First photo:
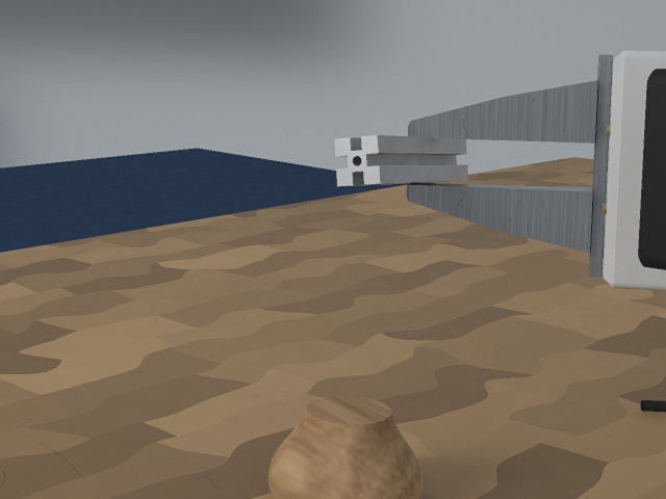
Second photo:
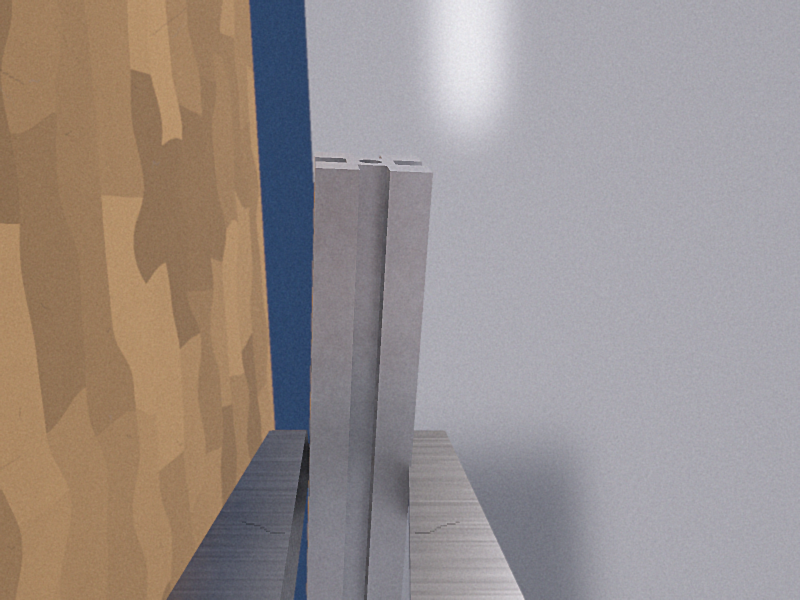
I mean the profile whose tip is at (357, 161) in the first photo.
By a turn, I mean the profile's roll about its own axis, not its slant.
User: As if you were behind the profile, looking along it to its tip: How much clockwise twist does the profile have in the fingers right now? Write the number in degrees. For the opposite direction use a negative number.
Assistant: 6.9

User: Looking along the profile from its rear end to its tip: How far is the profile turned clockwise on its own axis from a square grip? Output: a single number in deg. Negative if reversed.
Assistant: 6.9
